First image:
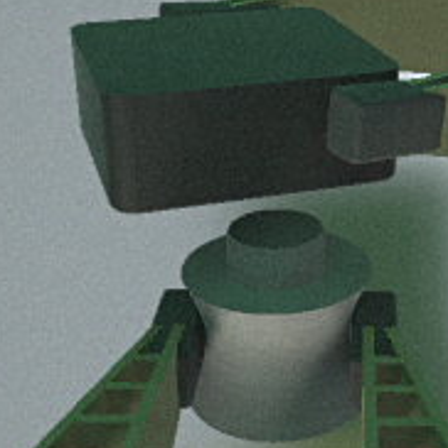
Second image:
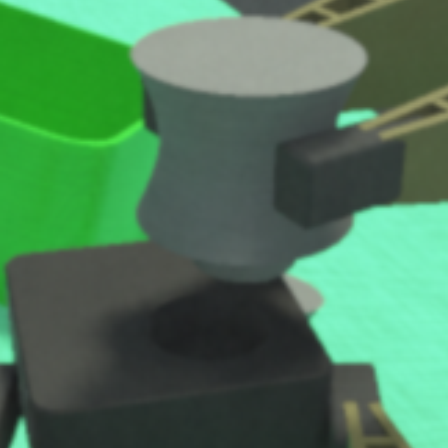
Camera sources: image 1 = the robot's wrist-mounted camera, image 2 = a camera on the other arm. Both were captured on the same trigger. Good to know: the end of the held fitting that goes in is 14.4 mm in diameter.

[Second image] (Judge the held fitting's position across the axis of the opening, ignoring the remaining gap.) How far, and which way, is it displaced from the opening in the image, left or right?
4 mm right
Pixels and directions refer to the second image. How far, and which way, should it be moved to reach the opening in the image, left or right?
4 mm left
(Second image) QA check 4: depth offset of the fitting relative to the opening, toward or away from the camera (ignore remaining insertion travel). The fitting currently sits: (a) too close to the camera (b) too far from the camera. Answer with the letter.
b
